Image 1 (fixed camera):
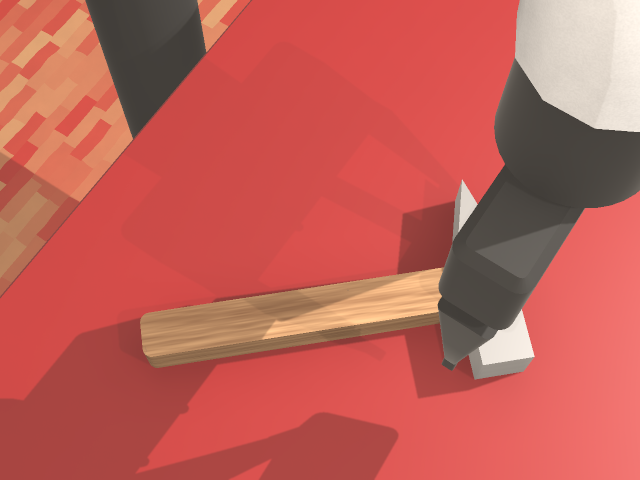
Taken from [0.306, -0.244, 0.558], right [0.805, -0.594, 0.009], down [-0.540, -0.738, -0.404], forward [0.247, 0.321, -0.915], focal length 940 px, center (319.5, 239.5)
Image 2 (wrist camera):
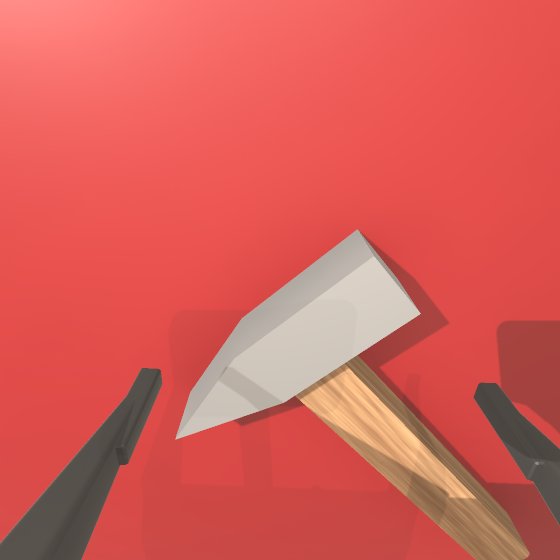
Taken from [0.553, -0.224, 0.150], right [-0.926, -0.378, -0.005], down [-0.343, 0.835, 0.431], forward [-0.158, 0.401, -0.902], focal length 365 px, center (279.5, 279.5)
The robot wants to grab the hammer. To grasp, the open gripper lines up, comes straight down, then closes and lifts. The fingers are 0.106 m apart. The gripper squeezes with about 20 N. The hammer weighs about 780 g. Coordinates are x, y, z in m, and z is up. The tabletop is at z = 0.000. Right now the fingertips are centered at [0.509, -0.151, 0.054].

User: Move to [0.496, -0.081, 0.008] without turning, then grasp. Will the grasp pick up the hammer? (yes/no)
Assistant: no
